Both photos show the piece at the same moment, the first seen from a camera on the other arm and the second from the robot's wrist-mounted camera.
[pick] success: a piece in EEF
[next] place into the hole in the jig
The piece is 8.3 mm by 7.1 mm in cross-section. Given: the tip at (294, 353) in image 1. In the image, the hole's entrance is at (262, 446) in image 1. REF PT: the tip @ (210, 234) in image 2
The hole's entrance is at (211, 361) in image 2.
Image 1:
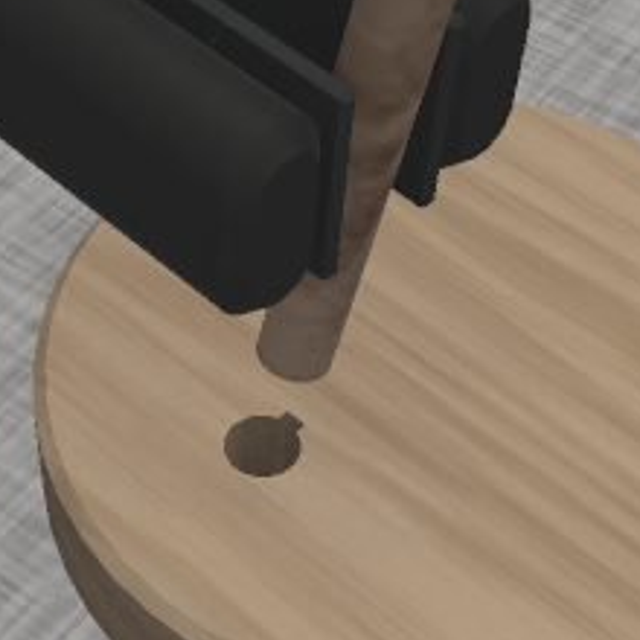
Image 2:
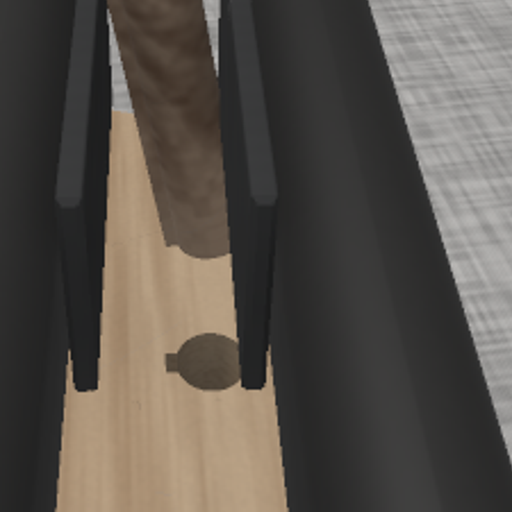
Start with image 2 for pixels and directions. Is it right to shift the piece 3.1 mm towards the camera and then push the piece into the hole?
No. Swing the piece's tail end 10° right and 3° towards the camera, pivoting on its tip. Then make that move, and guide it straight in.

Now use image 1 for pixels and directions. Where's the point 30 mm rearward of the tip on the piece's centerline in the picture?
(377, 84)

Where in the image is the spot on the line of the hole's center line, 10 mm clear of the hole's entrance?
(266, 382)

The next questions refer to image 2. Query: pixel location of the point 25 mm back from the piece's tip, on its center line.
(168, 30)

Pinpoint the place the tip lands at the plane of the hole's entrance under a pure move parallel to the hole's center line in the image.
(208, 338)

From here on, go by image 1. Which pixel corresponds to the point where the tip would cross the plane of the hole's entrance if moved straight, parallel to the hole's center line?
(285, 463)

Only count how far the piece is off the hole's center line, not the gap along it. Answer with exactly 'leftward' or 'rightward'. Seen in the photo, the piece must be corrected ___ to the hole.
leftward

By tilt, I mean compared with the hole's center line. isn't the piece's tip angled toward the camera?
yes

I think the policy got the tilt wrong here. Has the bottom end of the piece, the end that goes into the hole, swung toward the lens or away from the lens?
toward
